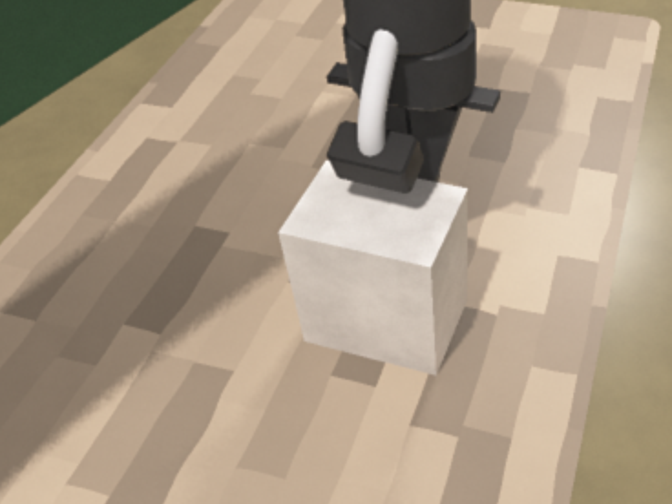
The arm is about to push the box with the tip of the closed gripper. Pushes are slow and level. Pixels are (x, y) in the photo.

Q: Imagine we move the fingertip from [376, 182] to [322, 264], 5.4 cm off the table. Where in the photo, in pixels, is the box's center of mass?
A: [381, 268]

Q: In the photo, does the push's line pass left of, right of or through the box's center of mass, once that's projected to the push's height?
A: Left of it

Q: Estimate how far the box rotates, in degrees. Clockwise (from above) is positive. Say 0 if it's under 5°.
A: -39
